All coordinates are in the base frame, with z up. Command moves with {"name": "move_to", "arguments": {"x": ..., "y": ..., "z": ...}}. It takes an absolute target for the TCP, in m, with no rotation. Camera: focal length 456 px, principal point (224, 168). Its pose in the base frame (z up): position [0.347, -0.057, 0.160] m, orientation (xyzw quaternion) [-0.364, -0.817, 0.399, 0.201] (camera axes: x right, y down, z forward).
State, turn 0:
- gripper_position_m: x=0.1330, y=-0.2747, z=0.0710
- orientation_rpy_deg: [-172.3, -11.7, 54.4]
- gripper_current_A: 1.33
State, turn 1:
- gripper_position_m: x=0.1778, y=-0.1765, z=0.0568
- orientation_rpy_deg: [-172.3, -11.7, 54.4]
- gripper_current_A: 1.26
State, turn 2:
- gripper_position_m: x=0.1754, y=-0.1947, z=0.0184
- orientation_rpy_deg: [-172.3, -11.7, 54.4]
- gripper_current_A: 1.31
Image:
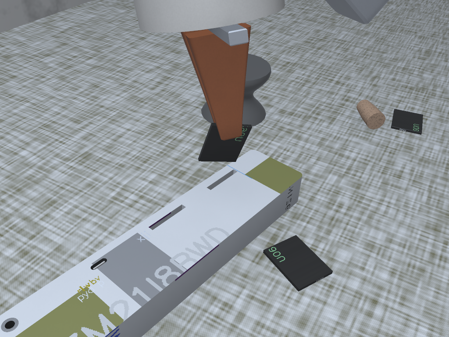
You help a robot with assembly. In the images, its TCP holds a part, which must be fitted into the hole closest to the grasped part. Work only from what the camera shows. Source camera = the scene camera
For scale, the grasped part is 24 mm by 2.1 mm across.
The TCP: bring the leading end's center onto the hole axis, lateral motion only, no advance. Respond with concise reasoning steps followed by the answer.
Now at x=0.1754, y=-0.1947, z=0.0184
Move by x=0.0024, y=0.0070, z=0.0000
x: 0.1754 + 0.0024 = 0.1778
y: -0.1947 + 0.0070 = -0.1877
z: 0.0184 + 0.0000 = 0.0184
Answer: {"name": "move_to", "arguments": {"x": 0.1778, "y": -0.1877, "z": 0.0184}}
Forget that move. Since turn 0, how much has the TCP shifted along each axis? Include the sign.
x=0.0424, y=0.0800, z=-0.0526
